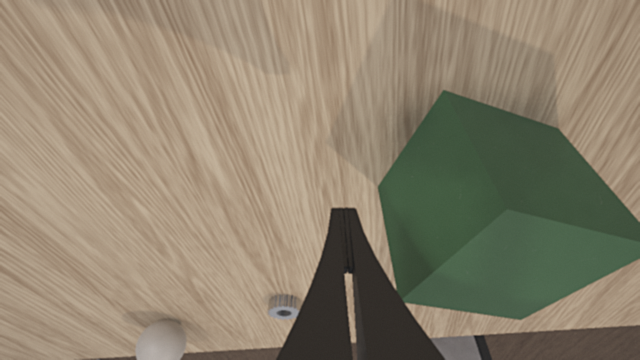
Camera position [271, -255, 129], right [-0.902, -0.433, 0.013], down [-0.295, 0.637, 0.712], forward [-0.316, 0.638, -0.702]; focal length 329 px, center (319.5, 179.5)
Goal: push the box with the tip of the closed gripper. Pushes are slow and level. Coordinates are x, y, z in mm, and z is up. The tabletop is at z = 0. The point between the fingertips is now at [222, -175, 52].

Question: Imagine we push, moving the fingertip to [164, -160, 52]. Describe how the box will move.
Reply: It slides, and turns counterclockwise by about 25° (seen from above).

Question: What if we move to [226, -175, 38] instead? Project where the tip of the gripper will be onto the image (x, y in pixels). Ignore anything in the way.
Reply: [331, 179]
